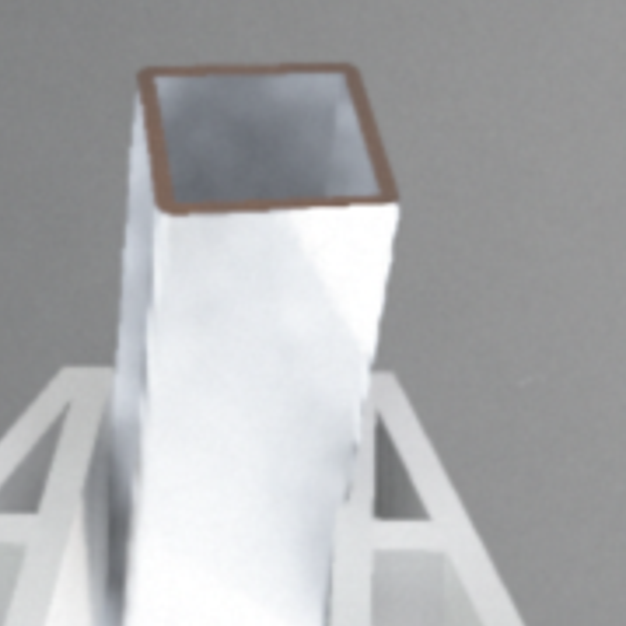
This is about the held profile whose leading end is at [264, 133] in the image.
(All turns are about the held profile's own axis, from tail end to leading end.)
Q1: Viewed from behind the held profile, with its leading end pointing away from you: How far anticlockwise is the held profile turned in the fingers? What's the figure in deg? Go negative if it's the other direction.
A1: -12.6
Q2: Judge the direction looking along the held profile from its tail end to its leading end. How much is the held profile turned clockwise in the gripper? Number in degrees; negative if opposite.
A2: 12.6
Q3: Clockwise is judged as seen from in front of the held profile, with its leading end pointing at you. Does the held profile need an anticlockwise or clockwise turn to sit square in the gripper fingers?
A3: Clockwise
